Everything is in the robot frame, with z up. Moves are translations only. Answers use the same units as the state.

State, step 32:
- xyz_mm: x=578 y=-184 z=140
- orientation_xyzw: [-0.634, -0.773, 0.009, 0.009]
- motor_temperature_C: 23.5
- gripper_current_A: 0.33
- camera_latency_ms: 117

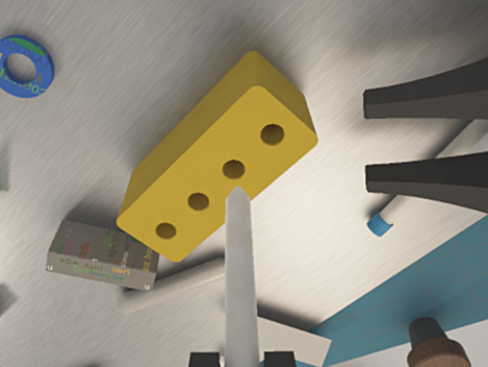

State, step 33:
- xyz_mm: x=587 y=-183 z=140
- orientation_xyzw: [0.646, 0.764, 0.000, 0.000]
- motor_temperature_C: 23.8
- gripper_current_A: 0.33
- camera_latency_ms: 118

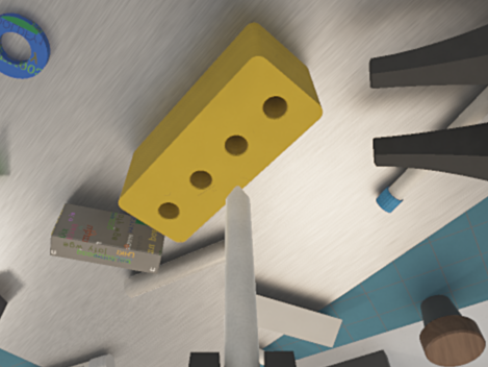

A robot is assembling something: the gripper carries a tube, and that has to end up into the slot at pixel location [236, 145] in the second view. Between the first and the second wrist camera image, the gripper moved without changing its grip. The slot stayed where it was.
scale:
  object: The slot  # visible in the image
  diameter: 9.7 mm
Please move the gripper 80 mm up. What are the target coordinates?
x=587 y=-183 z=220
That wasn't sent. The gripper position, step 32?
x=578 y=-184 z=140
